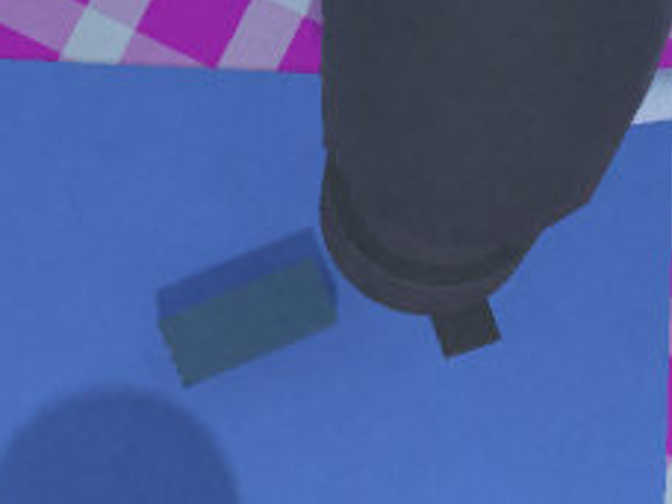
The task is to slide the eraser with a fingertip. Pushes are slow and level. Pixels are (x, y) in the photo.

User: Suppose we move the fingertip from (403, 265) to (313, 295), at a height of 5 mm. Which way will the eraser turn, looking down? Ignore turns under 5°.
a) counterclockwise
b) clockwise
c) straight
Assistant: c
